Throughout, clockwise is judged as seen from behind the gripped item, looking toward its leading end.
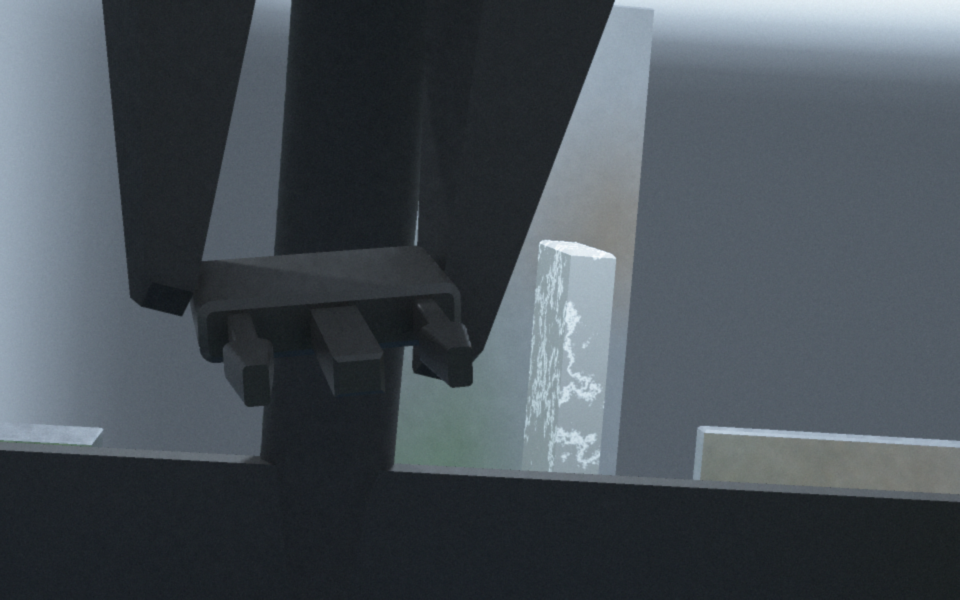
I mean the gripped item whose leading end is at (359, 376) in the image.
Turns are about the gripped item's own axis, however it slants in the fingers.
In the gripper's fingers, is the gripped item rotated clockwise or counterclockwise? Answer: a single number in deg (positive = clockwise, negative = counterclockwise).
19
